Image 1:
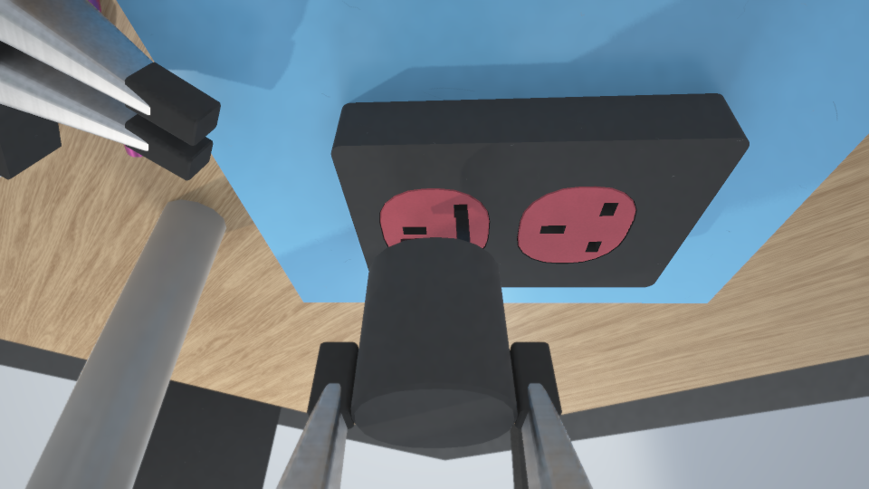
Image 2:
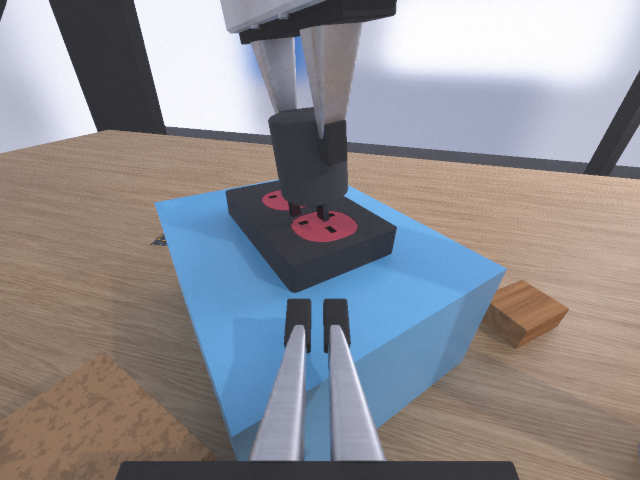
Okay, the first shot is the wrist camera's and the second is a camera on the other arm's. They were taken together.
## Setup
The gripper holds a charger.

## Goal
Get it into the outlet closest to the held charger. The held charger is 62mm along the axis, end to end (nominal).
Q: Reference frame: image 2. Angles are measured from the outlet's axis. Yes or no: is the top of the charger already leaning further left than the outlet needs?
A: yes
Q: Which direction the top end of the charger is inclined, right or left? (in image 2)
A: It is inclined to the left.
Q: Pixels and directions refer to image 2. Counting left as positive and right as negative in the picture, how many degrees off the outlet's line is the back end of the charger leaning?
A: 7°
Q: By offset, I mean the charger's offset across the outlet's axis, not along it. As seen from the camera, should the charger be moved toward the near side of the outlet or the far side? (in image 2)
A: far
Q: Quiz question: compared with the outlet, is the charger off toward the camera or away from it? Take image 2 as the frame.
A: Toward it
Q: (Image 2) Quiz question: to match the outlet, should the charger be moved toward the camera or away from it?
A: Away from it
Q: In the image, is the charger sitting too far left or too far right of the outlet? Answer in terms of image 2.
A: Left
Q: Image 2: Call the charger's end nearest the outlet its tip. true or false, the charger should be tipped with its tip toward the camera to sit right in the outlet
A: true
